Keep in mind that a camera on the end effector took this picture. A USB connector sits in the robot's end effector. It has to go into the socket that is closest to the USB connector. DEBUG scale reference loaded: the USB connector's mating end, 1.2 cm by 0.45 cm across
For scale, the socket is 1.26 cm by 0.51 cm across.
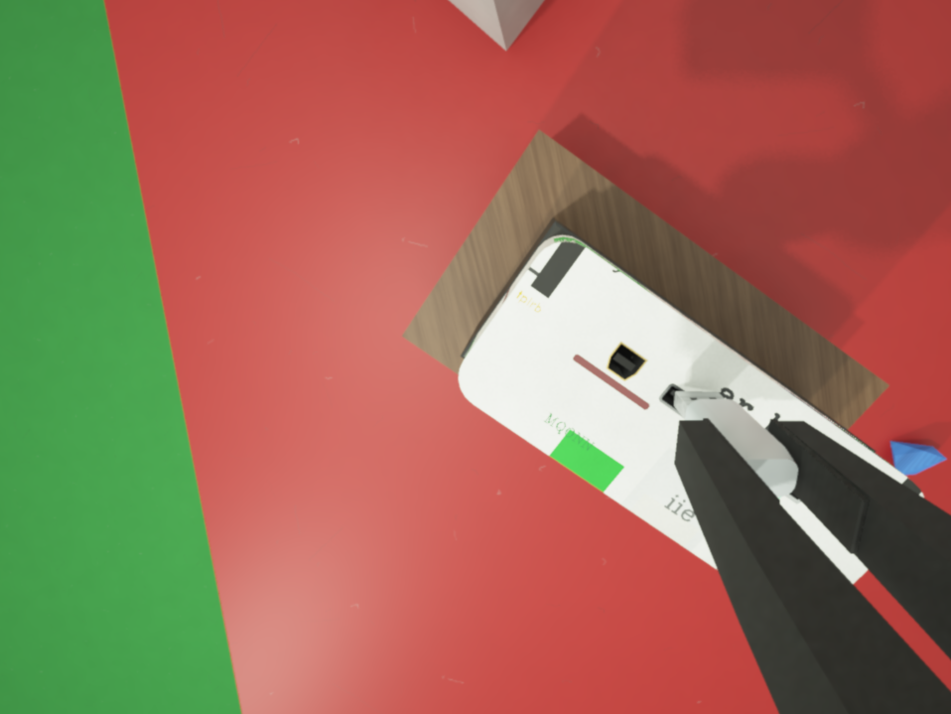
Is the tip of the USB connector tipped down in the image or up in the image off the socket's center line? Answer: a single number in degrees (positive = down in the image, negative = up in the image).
-3
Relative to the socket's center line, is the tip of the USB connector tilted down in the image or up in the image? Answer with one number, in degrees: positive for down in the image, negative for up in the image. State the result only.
-3
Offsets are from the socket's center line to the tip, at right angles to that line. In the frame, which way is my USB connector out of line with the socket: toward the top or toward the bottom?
top
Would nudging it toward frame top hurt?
Yes
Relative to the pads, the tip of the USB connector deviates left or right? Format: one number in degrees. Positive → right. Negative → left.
0
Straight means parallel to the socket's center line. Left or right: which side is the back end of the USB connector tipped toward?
Right
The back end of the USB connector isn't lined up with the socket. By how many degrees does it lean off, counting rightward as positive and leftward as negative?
+5°
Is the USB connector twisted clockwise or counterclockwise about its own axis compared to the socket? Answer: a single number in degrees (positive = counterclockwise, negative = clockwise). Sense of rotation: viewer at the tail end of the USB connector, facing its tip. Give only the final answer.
34
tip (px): [695, 398]
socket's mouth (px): [683, 404]
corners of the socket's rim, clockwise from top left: [672, 385], [707, 409], [695, 423], [660, 398]
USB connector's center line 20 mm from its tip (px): [724, 430]
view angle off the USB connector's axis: 30°
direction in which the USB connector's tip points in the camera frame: [-0.02, -0.28, 0.96]
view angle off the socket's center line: 24°
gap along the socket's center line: 2.7 mm
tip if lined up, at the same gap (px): [686, 407]
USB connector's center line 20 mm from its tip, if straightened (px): [716, 426]
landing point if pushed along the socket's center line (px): [692, 395]
